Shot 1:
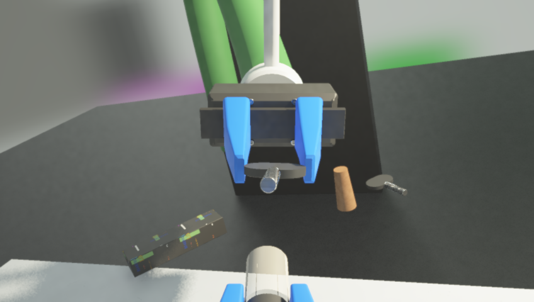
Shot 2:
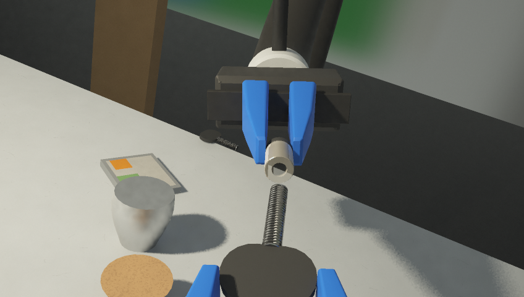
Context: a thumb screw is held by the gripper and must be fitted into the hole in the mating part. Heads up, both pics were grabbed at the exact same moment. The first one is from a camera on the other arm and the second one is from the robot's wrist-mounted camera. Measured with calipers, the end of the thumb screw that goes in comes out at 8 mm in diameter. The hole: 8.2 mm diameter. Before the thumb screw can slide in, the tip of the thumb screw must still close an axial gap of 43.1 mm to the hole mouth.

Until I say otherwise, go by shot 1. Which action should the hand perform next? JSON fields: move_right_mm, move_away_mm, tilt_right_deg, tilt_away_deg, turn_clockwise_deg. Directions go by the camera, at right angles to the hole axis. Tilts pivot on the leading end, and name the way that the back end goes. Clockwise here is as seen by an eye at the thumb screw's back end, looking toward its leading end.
{"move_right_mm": -0.6, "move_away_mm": 9.7, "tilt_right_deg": -5, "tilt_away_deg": -20, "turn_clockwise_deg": 0}
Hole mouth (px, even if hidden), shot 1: (267, 261)
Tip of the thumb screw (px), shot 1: (268, 185)
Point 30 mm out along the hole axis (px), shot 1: (267, 217)
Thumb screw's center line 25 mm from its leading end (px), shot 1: (272, 176)
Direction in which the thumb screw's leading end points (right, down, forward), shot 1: [-0.09, 0.12, -0.99]
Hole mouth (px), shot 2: (279, 169)
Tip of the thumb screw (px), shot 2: (279, 189)
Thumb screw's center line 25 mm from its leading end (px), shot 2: (273, 234)
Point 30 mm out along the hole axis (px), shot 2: (279, 195)
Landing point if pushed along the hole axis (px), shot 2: (278, 153)
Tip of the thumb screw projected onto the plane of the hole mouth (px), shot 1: (268, 241)
